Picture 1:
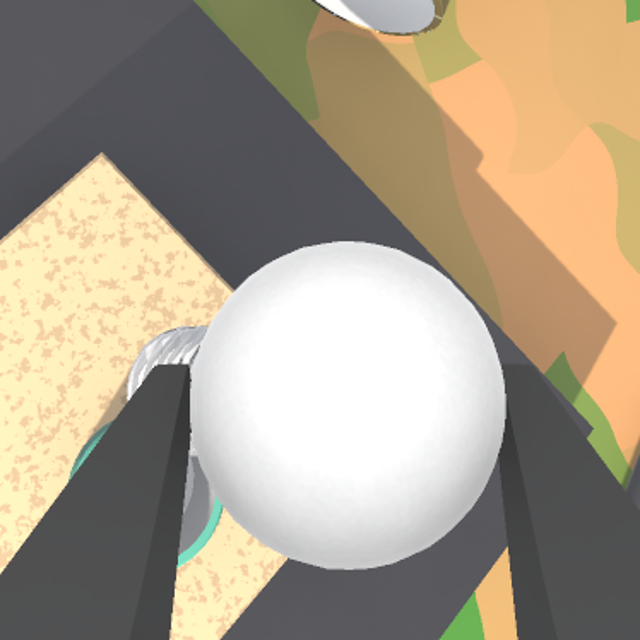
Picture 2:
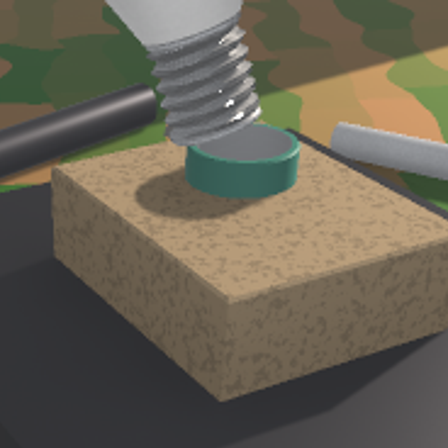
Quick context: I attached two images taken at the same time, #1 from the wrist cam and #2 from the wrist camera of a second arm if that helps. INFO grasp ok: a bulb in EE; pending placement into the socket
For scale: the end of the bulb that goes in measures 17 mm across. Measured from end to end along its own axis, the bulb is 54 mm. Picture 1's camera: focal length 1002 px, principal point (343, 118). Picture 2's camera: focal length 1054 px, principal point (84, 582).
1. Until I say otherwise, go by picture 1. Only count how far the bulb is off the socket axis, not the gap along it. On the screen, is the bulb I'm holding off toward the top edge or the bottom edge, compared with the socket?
top
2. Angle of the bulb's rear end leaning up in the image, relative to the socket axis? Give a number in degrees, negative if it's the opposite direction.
-1
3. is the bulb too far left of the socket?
no
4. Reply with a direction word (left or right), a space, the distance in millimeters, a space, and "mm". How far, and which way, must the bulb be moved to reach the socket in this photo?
left 2.4 mm
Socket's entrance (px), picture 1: (150, 493)
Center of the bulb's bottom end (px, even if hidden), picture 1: (180, 388)
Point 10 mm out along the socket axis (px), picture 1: (161, 502)
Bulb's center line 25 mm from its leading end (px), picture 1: (283, 394)
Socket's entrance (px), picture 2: (243, 141)
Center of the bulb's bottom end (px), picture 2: (216, 128)
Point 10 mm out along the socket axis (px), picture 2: (247, 86)
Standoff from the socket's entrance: 7.1 mm
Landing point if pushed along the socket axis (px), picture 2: (213, 168)
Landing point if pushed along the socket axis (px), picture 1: (171, 387)
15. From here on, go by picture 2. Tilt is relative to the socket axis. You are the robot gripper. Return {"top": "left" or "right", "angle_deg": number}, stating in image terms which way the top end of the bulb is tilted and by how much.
{"top": "left", "angle_deg": 18}
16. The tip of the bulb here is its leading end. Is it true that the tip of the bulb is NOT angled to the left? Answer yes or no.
yes
